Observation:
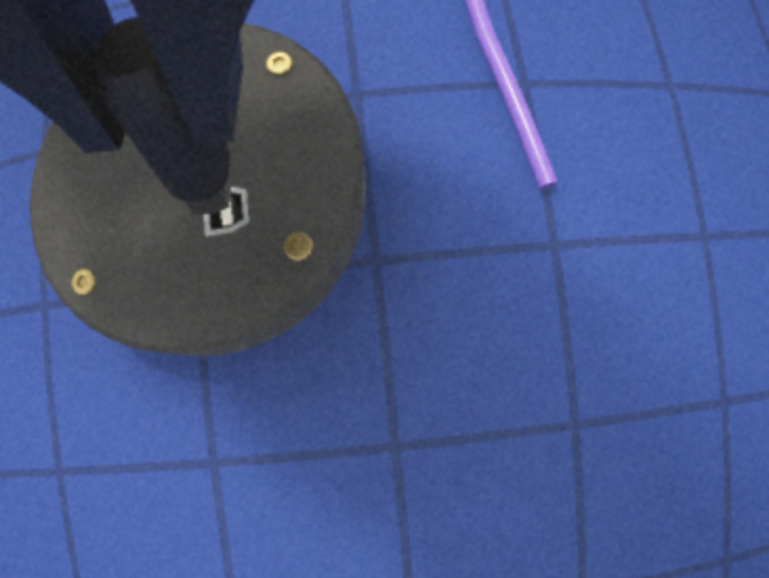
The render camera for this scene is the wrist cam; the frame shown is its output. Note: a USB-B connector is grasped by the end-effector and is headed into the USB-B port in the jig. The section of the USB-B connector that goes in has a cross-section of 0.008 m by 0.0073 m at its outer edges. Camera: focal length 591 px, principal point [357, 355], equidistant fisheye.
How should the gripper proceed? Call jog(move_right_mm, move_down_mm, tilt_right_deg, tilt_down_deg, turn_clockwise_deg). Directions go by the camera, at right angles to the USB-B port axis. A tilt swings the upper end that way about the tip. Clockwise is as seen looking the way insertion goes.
jog(0.0, 0.1, -2, 7, -7)
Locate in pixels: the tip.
[213, 195]
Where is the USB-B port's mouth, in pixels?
[225, 209]
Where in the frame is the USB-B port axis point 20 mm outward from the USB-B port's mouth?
[198, 180]
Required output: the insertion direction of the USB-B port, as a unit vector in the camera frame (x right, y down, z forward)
[0.04, 0.03, 1.00]
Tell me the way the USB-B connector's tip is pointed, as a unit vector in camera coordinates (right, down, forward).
[0.00, 0.15, 0.99]
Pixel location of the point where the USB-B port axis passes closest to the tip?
[212, 196]
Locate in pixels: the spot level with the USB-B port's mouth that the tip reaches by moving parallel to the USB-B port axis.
[225, 209]
